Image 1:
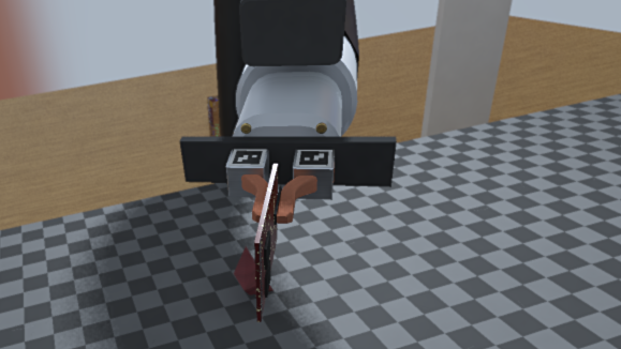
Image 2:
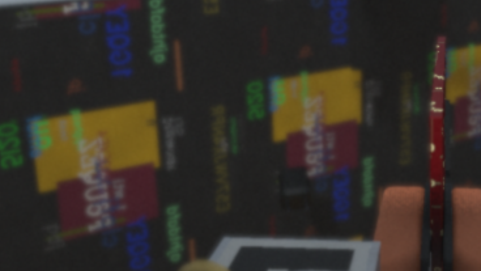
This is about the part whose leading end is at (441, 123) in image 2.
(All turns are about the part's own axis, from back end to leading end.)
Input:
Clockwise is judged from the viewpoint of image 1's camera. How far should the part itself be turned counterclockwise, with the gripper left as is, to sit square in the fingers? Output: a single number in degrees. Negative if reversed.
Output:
1
